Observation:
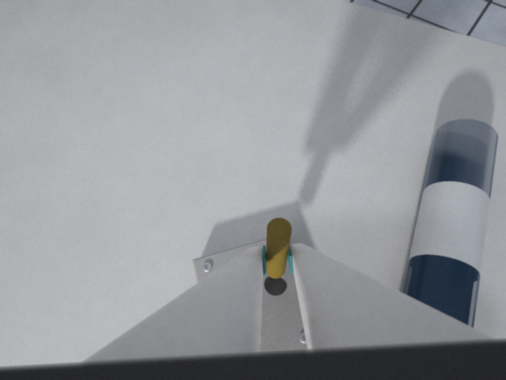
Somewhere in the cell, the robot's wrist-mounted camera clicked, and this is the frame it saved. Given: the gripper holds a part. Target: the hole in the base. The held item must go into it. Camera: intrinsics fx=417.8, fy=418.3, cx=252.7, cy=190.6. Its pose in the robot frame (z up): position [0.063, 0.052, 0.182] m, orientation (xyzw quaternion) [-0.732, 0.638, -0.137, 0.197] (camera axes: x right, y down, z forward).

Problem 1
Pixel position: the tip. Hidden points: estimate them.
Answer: [275, 269]
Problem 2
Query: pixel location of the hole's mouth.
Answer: [275, 284]
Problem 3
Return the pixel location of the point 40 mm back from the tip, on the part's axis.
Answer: [279, 229]
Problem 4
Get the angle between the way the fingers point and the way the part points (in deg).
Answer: 34°
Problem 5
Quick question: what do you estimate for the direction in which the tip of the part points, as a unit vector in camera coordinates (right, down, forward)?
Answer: [0.02, 0.47, 0.88]
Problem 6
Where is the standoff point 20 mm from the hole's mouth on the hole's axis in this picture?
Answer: [275, 269]
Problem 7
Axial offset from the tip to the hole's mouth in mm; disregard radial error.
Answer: 9.7 mm
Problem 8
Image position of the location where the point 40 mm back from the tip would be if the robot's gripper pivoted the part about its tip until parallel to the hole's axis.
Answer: [274, 231]
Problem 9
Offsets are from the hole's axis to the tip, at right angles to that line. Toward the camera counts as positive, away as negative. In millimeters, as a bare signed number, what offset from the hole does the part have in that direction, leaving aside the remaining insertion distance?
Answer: -3.3
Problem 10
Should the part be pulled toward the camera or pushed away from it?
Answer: pulled
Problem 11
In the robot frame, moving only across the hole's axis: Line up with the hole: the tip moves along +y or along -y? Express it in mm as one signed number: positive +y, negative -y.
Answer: -0.5
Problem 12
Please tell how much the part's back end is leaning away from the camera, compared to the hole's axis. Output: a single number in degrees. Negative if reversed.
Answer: 1
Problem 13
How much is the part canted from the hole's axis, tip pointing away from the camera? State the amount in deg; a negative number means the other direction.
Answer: -1
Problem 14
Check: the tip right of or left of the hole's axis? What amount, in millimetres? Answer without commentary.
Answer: 0.0 mm
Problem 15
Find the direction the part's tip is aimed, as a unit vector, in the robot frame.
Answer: [-0.02, 0.03, -1.00]
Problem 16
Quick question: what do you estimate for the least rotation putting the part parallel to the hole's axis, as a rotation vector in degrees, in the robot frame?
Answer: [-2, -1, 0]
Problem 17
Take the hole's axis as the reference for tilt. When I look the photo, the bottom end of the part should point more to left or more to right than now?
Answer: right
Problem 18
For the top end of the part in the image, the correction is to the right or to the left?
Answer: left
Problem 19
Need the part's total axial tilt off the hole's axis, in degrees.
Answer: 2°
